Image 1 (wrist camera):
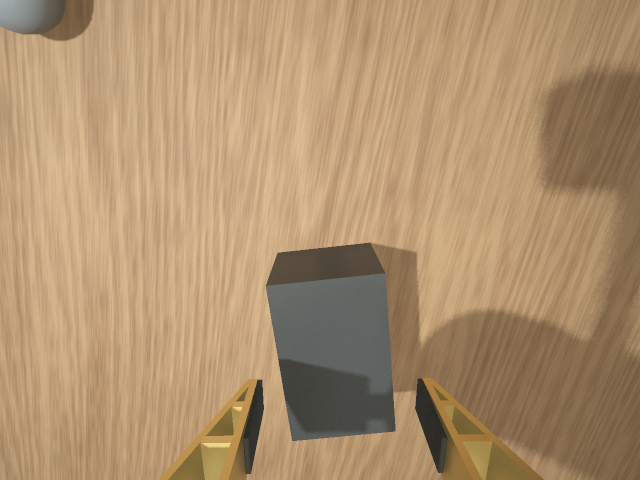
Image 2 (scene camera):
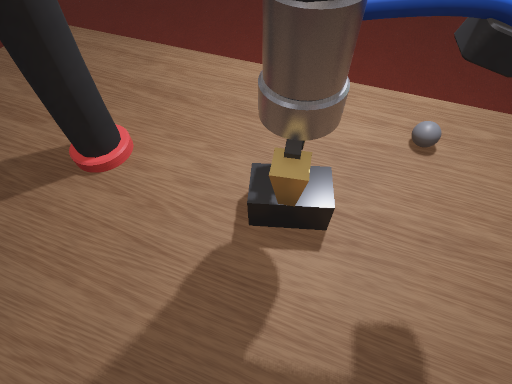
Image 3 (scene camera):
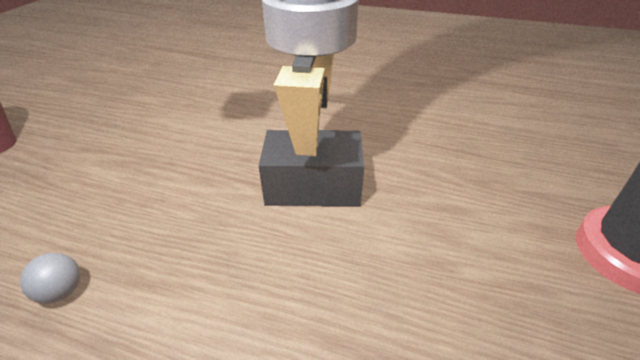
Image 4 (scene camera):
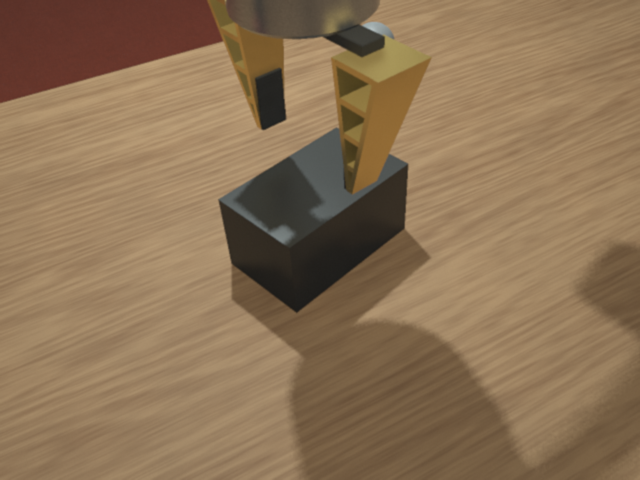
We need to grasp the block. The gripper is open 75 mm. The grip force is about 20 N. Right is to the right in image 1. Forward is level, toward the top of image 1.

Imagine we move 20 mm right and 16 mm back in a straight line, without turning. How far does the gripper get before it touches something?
All the way
